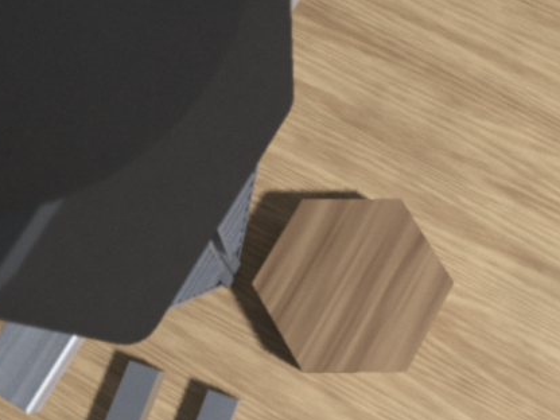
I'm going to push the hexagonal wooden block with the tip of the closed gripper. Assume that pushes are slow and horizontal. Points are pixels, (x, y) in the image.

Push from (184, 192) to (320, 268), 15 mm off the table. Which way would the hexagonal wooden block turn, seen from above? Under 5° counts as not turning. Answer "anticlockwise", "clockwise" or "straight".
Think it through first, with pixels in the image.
In the image, it goes mostly right.
The center of mass is at (350, 288).
The push's line passes through the center of mass.
Pushing right, through the center of mass, slides it with almost no turn.
Answer: straight
